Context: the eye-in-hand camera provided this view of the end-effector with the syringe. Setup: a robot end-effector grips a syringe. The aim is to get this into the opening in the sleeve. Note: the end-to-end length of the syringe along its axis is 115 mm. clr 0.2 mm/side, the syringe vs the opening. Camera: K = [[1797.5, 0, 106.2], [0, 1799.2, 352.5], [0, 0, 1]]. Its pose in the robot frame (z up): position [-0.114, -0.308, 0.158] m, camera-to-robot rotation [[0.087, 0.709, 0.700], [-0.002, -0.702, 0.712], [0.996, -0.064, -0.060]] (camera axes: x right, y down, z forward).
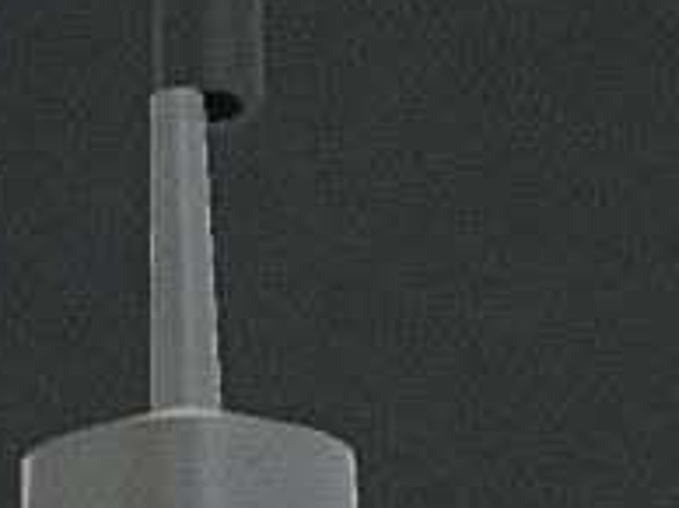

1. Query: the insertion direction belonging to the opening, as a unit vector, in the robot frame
[-0.43, 0.90, 0.05]

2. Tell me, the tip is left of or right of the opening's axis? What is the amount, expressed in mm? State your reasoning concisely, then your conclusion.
Tip at (177, 99), opening at (209, 106)
Gap along the axis ≈ 0.9 mm
Pushed straight in, it lands at (177, 87)
Its miss has a component of 32.2 px left
Scale that way ≈ 15.78 px/mm
Offset = 32.2 / 15.78 = 2.0 mm
Answer: 2.0 mm left

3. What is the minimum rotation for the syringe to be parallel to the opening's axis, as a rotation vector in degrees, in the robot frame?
[1, 1, 0]

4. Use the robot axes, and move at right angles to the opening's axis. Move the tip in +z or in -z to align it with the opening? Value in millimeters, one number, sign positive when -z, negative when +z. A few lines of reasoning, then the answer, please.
Move right ≈ 2.0 mm, along [0.05, -0.03, 1.00]
Move away from the camera ≈ 2.7 mm, along [0.90, 0.43, -0.03]
z: 2.0 × 1.0 + 2.7 × -0.03 = 1.9 mm
Answer: -1.9

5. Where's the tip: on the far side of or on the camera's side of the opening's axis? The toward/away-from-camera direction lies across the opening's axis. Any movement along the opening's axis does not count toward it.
camera's side

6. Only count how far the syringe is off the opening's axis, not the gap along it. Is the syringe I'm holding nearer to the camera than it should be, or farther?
It's nearer than it should be.

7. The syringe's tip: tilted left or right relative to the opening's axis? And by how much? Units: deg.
1° left

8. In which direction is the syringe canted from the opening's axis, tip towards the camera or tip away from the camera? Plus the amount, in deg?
0°

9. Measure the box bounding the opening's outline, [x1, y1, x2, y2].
[175, 90, 243, 122]

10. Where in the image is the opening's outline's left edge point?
(174, 107)

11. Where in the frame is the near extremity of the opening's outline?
(209, 90)

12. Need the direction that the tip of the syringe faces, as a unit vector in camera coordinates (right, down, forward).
[-0.01, -0.94, 0.34]

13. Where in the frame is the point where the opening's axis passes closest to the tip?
(209, 118)
